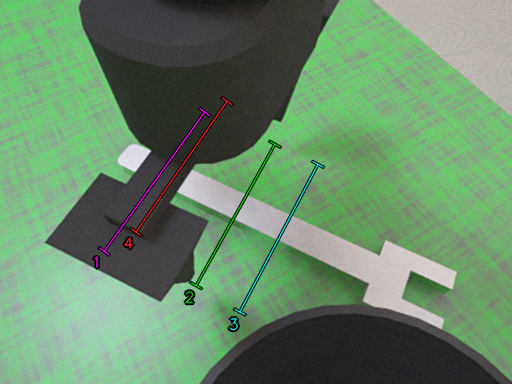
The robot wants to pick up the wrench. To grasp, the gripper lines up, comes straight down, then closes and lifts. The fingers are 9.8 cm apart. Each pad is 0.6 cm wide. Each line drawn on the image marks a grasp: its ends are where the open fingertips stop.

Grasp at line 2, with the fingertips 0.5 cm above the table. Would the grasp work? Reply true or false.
true
